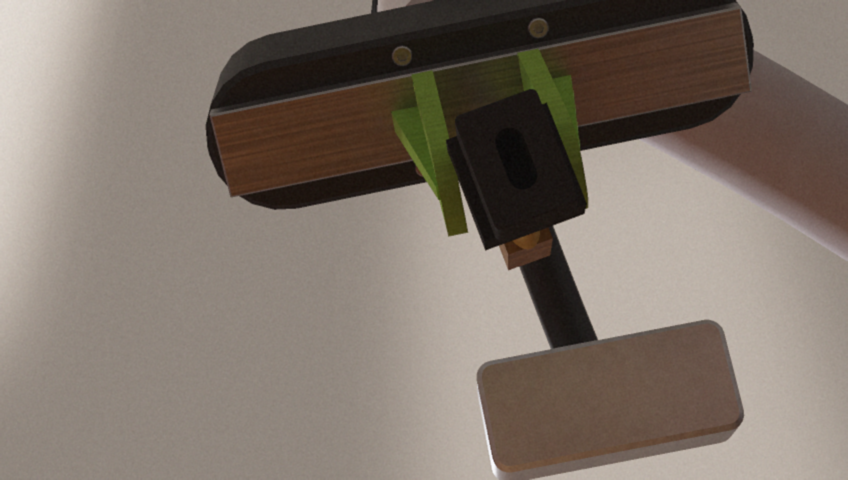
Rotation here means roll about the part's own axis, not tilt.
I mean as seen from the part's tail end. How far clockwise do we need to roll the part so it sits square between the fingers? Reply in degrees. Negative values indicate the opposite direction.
-9
